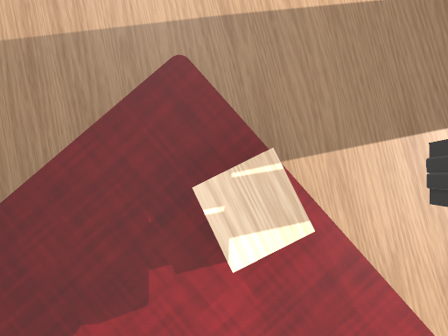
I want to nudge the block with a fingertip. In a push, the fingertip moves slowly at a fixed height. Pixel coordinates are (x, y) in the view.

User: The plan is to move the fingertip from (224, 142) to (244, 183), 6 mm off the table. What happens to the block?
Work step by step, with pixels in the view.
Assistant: In the view, it goes mostly down.
The center of mass is at (253, 206).
The push's line passes through the center of mass.
Pushing down, through the center of mass, slides it with almost no turn.
Answer: It slides along with almost no turn.
